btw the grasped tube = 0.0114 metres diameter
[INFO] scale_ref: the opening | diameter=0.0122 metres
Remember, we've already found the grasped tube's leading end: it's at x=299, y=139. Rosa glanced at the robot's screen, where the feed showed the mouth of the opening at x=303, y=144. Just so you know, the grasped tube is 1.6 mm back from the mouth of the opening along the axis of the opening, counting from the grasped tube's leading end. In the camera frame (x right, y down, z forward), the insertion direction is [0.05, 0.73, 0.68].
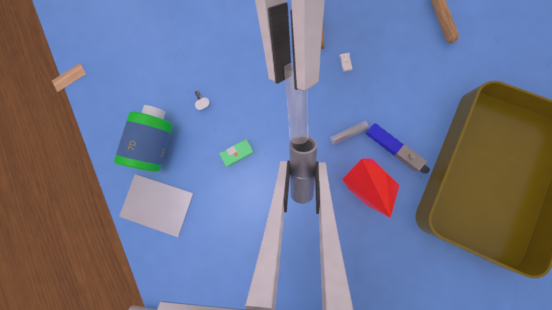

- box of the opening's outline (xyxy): [293, 138, 313, 150]
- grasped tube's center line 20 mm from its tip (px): x=297, y=111
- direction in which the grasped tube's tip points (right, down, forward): [0.10, 0.76, 0.65]
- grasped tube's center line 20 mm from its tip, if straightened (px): x=299, y=111
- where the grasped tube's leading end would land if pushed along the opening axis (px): x=299, y=141
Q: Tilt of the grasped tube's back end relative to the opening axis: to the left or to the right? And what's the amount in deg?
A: 3 deg left
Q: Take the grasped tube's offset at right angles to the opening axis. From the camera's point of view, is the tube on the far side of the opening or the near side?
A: The far side
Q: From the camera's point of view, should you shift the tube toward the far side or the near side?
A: The near side
